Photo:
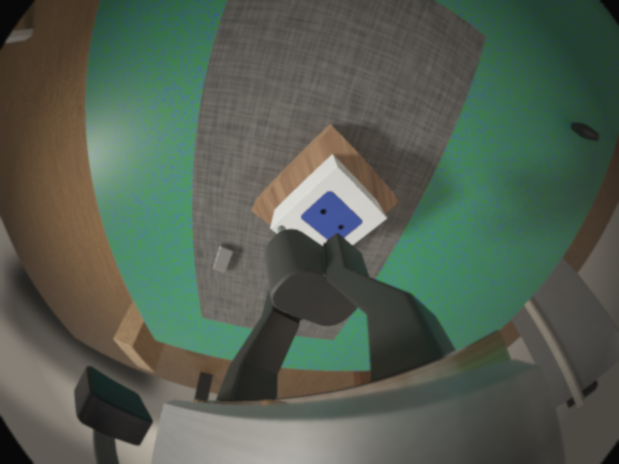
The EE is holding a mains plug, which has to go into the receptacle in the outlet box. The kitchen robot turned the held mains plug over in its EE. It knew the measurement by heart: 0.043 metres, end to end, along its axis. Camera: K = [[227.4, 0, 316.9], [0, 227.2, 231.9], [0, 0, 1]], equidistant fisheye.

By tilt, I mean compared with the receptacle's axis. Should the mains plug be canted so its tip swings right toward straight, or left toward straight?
Right
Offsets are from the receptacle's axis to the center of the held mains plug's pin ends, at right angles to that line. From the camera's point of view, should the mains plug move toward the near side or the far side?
Toward the far side.
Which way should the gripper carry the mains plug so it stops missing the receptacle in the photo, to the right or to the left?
It should carry it to the right.
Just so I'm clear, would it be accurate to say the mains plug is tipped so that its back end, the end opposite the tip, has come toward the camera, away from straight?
Yes
